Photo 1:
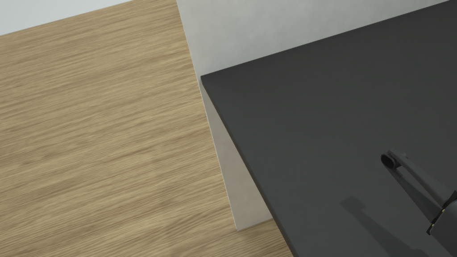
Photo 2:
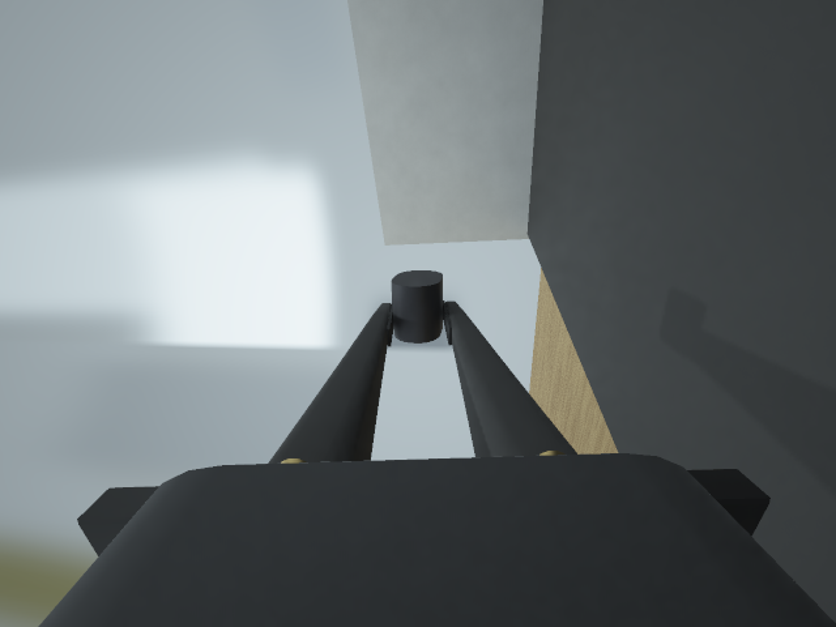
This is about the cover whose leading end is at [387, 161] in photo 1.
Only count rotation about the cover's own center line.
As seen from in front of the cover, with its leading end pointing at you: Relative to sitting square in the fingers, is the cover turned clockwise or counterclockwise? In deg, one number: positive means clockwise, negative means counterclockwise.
-11
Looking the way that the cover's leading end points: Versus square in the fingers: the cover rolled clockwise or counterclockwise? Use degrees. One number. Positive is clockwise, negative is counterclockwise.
11
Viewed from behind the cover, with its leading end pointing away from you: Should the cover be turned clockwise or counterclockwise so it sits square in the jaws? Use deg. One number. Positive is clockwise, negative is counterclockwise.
-11
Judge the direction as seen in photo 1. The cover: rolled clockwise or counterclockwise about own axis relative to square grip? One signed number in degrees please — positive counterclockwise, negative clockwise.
11
